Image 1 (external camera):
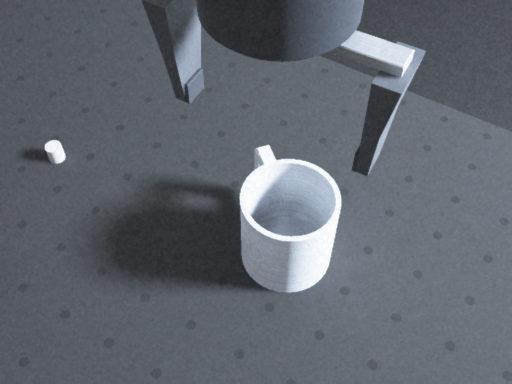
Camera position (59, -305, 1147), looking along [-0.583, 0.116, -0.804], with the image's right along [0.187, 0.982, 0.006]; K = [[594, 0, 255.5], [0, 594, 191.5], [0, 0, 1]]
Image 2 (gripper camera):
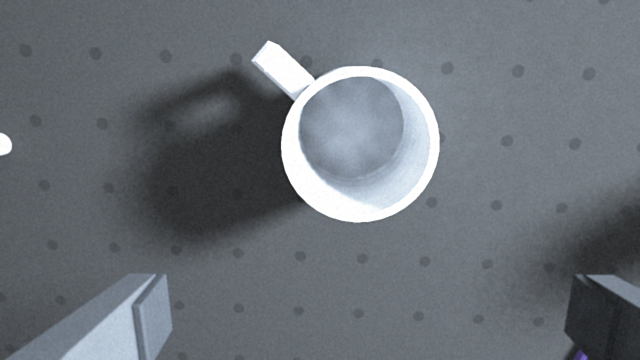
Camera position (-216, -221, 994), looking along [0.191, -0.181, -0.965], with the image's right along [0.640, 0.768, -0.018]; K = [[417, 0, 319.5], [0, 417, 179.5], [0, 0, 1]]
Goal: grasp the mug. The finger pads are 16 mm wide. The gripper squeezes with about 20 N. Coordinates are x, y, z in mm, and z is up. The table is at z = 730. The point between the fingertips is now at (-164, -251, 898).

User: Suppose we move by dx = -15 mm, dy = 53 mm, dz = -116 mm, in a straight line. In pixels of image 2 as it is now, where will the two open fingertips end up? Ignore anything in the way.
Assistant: (308, 94) and (515, 93)

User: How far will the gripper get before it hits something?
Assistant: About 104 mm

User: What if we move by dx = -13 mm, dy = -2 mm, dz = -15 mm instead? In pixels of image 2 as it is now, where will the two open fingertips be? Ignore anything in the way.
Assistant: (153, 246) and (508, 247)

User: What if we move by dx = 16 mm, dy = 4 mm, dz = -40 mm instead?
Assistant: (251, 265) and (538, 265)

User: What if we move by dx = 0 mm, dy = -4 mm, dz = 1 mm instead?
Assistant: (156, 313) and (555, 315)

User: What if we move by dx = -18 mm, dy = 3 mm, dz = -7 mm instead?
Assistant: (140, 235) and (525, 236)
